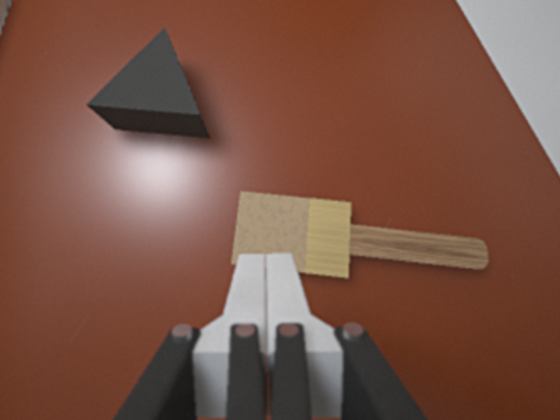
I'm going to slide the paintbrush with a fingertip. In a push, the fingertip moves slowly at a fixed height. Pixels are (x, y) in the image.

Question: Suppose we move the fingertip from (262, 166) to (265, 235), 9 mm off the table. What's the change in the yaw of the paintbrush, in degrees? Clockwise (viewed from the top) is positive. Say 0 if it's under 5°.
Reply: -22
